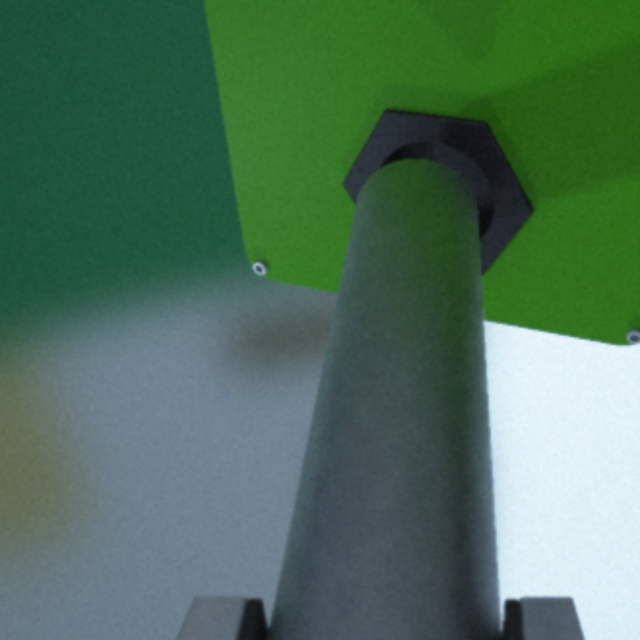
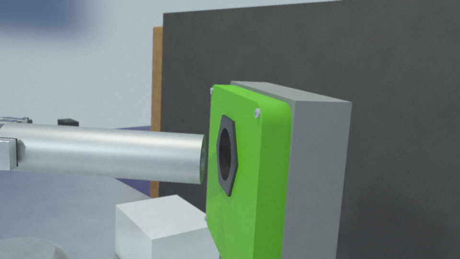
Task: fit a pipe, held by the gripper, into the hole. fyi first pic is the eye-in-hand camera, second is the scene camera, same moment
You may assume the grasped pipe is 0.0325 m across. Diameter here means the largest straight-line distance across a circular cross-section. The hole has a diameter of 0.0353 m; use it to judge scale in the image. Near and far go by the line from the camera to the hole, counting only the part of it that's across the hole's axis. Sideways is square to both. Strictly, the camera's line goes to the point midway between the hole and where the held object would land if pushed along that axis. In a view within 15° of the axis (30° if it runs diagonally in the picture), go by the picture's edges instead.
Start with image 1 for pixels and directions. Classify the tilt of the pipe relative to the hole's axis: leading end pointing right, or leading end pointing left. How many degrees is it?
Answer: 15° left

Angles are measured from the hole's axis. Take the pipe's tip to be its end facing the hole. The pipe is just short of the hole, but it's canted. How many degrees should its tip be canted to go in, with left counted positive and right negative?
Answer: -15°

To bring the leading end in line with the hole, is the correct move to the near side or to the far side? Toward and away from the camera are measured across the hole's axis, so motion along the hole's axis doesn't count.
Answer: far side

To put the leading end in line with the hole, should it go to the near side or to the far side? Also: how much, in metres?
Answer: 0.003 m to the far side

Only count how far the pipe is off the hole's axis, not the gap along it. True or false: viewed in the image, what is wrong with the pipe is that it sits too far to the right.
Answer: False

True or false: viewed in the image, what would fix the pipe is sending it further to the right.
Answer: True
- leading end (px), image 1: [416, 213]
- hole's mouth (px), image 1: [434, 198]
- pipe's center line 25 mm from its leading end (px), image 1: [412, 266]
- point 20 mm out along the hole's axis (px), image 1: [410, 234]
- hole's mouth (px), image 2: [224, 154]
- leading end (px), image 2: [202, 159]
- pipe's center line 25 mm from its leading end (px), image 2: [165, 156]
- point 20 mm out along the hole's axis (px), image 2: [194, 154]
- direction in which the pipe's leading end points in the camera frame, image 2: [1.00, 0.06, -0.06]
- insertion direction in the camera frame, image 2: [0.97, 0.01, 0.23]
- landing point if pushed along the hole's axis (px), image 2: [224, 159]
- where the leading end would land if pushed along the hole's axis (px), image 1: [433, 188]

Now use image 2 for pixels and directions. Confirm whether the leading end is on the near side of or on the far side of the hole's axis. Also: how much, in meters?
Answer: 0.001 m to the far side
